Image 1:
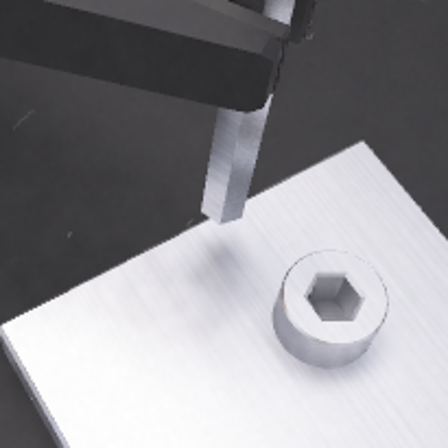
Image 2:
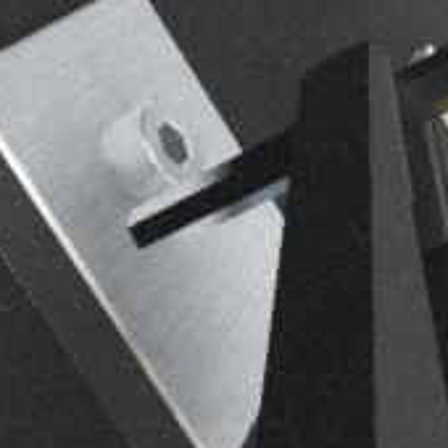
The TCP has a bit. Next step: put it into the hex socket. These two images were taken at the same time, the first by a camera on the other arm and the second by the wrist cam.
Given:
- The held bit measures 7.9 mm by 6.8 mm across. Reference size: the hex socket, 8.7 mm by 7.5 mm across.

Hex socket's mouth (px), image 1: (335, 296)
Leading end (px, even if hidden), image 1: (222, 206)
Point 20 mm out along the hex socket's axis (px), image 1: (365, 233)
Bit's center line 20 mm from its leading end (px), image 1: (237, 134)
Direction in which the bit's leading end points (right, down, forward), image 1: [-0.01, 0.44, 0.90]
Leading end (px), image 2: (142, 233)
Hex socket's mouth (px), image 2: (176, 142)
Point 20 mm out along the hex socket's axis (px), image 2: (267, 94)
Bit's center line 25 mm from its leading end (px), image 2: (271, 168)
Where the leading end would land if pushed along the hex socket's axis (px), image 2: (141, 234)
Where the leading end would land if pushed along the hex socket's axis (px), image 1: (222, 207)

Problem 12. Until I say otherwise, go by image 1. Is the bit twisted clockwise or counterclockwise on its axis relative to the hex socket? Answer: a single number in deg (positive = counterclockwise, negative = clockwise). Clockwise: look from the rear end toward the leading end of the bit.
19

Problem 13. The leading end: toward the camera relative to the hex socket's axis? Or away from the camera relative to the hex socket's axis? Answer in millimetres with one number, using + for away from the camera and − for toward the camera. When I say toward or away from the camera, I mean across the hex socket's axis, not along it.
10.0

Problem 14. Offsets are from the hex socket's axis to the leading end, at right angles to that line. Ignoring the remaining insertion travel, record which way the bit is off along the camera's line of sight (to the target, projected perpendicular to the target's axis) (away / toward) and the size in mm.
Away, 10.0 mm

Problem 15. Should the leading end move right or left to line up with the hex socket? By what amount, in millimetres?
21.8 mm right

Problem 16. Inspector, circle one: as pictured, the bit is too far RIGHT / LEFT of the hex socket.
Left

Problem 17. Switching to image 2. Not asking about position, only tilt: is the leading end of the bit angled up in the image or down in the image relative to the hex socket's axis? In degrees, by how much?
1 degree down
